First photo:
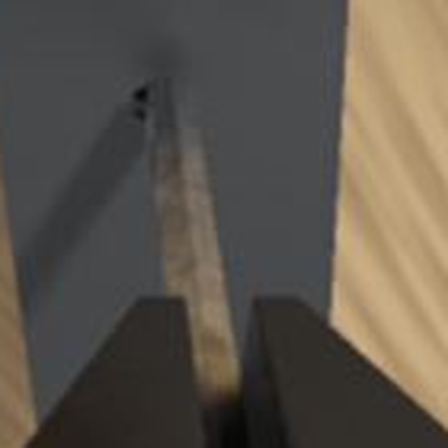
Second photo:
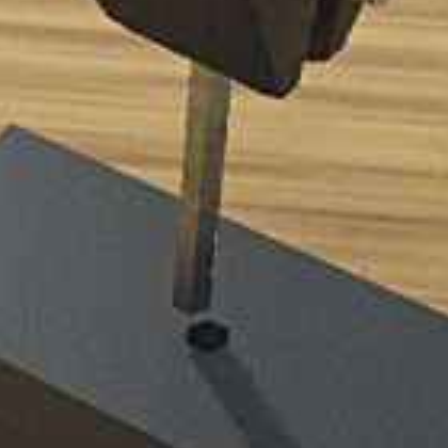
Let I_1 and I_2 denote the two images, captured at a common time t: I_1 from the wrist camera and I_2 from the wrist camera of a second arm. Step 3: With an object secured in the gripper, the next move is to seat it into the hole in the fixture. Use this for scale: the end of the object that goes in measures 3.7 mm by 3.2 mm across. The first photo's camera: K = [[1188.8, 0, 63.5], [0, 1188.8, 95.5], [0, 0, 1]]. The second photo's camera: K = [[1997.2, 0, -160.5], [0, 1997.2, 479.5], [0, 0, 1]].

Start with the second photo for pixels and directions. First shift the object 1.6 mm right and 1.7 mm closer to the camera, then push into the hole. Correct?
Not yet. Roll the object 5° counterclockwise, as seen from its back end. Then make that move, and guide it straight in.
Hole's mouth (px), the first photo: (157, 102)
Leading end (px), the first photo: (168, 93)
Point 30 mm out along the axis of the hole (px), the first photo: (193, 415)
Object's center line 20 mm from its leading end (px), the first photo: (193, 284)
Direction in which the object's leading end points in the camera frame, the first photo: [0.00, -0.55, 0.83]
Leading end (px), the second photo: (191, 302)
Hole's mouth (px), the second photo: (207, 336)
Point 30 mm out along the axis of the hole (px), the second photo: (234, 55)
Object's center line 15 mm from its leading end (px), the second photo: (203, 169)
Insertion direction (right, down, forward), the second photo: [0.07, 0.65, 0.76]
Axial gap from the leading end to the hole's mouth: 2.2 mm
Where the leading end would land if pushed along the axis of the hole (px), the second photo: (190, 320)
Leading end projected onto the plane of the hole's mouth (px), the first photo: (166, 77)

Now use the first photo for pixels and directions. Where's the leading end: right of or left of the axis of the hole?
Right
